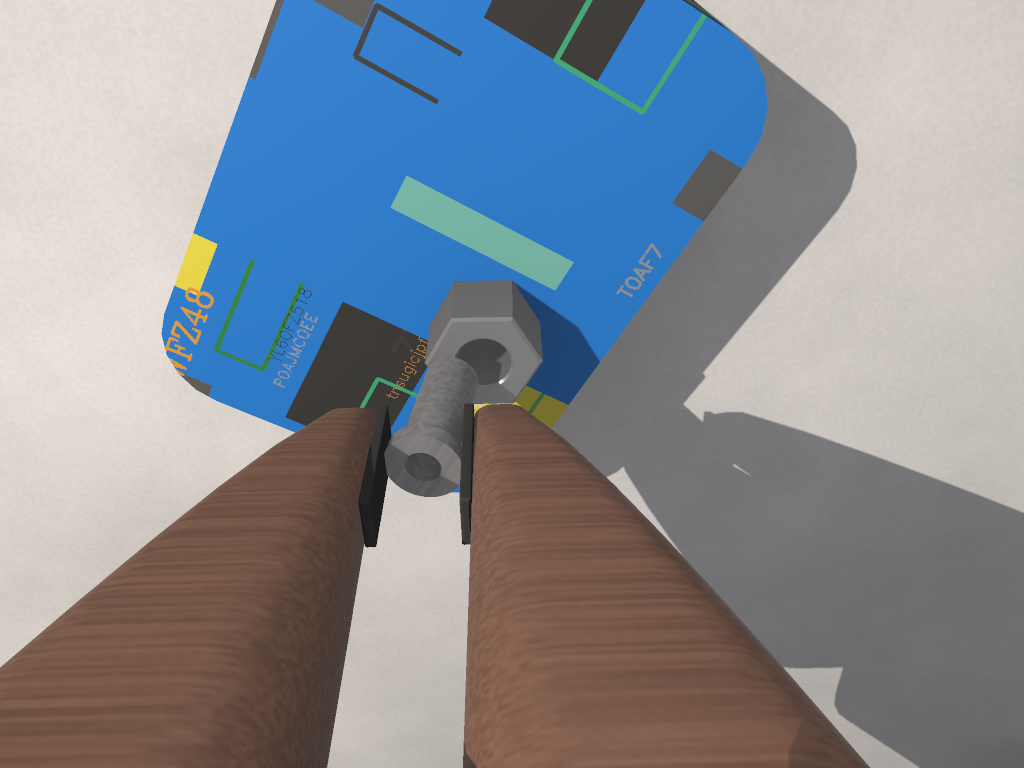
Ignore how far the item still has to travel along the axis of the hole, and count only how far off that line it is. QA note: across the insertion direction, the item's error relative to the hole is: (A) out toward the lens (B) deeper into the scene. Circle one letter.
B

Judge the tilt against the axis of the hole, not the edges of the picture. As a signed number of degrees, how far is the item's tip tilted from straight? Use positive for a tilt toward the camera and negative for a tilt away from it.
+2.3°

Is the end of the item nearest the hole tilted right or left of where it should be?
right

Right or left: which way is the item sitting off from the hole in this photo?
left
